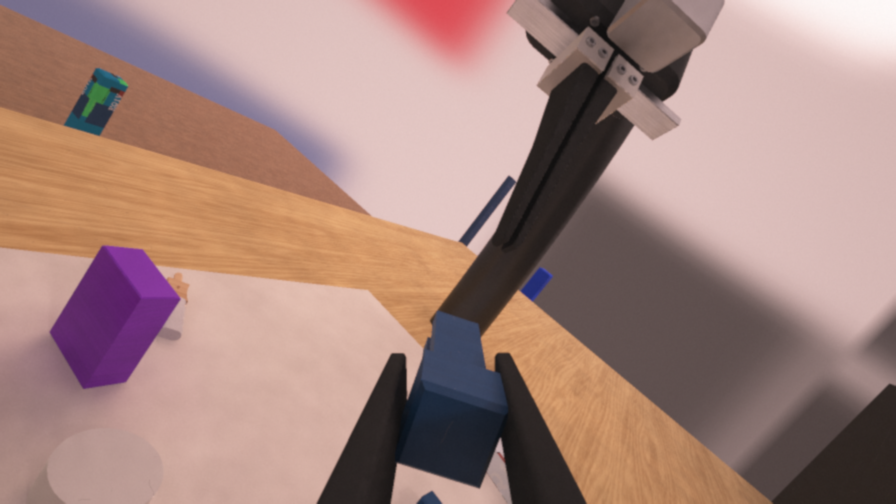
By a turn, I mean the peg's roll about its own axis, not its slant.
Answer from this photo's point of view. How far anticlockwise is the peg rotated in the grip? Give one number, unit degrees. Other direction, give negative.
-19.3
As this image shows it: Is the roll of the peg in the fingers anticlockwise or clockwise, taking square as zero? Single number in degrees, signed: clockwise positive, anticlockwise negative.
19.3
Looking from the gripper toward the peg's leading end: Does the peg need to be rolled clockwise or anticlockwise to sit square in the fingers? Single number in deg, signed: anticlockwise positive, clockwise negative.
19.3
